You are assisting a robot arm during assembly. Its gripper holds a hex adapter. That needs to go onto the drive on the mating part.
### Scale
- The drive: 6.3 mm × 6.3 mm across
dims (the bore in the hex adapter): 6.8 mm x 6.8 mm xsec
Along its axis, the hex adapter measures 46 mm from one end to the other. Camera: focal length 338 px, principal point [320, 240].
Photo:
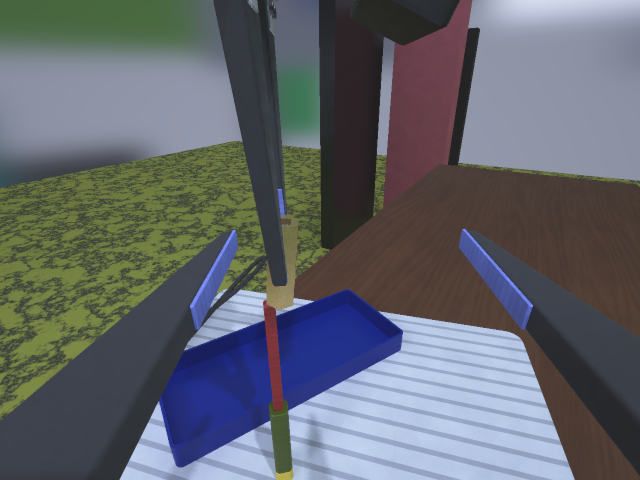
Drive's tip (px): [268, 301]
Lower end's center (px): [280, 300]
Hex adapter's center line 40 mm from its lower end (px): [283, 232]
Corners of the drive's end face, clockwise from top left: [263, 299], [273, 298], [274, 304], [264, 305]
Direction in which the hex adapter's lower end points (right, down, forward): [-0.09, 0.89, 0.45]
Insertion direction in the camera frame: [0.01, 0.91, 0.42]
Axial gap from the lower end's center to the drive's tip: 3.5 mm
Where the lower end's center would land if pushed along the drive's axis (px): [280, 306]
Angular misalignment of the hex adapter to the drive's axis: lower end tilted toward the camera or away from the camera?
Away
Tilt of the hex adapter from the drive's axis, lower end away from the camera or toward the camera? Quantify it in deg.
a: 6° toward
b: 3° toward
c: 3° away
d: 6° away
c
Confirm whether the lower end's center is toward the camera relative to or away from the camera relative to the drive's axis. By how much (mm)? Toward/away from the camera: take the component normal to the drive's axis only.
Toward, 5.1 mm
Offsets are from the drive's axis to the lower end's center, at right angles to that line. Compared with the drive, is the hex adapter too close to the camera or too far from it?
Too close
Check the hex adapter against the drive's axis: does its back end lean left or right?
Right
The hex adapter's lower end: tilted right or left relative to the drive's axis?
Left
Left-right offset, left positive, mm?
-6.1 mm
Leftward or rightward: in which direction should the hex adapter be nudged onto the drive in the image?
Leftward
